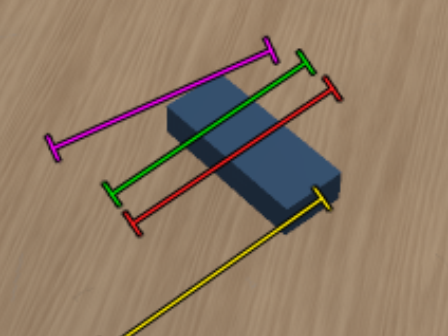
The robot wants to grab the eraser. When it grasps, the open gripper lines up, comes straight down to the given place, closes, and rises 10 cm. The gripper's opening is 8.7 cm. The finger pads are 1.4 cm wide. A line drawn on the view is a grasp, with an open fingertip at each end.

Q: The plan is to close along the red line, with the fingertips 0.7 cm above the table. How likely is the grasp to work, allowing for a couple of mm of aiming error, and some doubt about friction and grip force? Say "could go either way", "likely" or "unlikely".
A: likely
